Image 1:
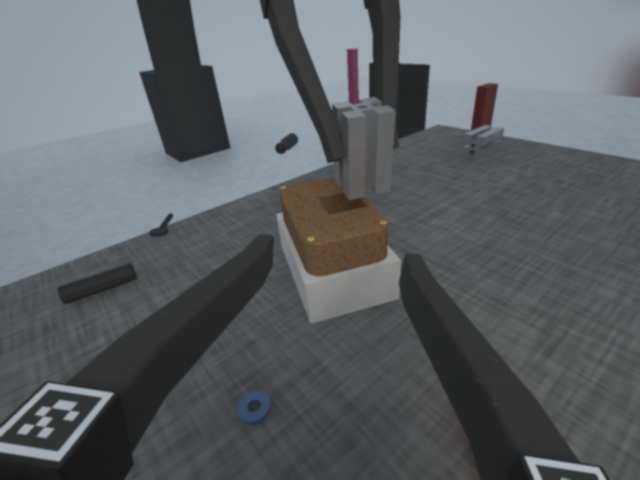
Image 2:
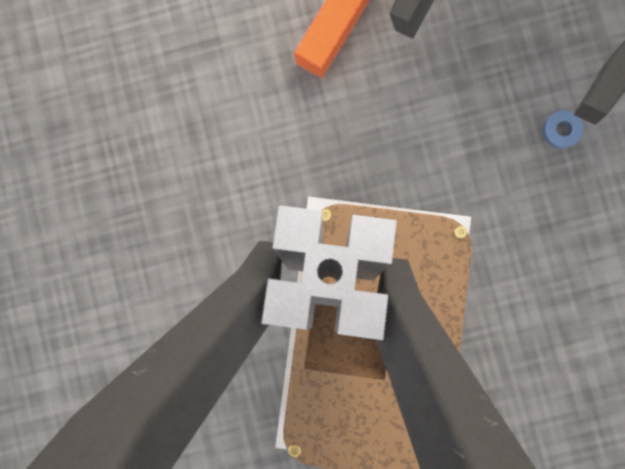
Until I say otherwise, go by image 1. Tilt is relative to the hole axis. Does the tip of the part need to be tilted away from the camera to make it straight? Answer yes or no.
no

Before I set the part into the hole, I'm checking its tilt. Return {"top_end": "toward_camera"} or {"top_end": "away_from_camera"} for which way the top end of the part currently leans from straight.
{"top_end": "toward_camera"}

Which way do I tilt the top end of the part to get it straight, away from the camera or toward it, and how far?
Away from the camera, 6 degrees

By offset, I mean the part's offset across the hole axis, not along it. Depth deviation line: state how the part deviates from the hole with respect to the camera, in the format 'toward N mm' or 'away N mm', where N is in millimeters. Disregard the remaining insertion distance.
toward 13.3 mm

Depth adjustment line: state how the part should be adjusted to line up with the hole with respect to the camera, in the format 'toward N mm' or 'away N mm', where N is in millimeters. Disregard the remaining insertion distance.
away 13.3 mm

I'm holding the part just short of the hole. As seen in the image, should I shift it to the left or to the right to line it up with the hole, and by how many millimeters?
To the left, 15.1 mm

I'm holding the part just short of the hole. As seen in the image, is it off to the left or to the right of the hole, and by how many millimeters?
To the right, 15.1 mm

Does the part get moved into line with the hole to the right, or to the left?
left
